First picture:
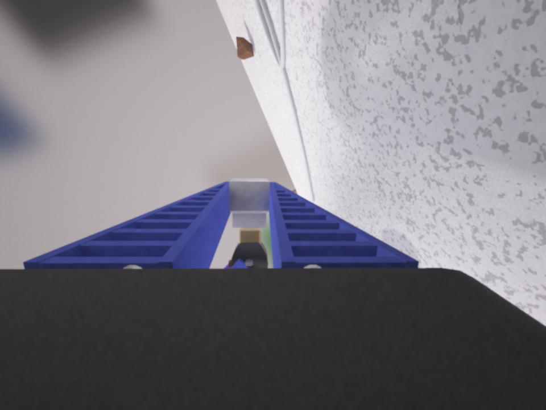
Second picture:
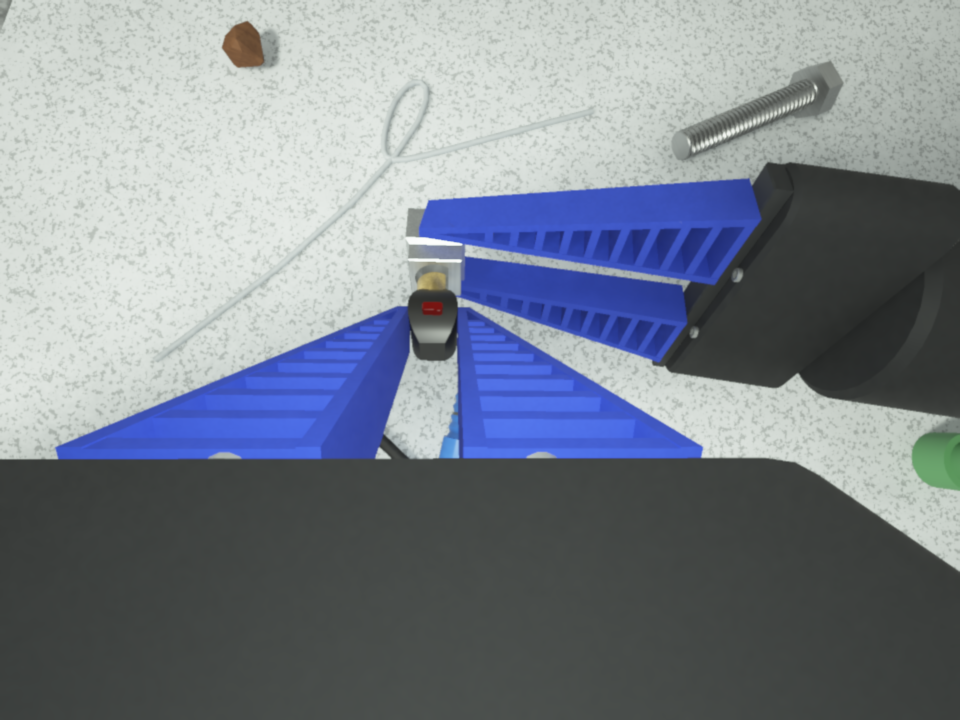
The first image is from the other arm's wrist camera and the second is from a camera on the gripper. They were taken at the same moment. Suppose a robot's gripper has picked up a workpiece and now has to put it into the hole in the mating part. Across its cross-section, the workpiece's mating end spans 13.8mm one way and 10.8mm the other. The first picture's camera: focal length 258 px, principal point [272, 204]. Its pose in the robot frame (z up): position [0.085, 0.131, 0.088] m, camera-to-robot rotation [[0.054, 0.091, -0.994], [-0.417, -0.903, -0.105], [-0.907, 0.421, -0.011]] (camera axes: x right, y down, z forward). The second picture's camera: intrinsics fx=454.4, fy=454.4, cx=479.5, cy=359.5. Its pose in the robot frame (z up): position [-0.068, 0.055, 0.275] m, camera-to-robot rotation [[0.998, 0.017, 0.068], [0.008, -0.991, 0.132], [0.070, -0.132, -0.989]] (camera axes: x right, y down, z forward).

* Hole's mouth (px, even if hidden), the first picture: [250, 225]
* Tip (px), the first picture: [250, 229]
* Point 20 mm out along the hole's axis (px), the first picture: [250, 256]
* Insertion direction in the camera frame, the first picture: [0.01, -1.00, -0.09]
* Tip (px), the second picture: [435, 284]
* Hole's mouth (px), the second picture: [435, 279]
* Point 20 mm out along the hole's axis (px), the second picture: [433, 320]
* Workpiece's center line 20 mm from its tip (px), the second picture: [433, 325]
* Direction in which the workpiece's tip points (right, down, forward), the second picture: [-0.02, -0.84, 0.54]
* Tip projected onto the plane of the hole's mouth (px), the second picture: [435, 278]
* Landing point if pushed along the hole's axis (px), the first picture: [250, 225]

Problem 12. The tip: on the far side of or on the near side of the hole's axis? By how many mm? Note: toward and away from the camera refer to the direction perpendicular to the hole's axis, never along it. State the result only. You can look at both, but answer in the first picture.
0.0 mm

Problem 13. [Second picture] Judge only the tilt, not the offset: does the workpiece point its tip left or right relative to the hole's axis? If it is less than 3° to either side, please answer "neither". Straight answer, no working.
neither
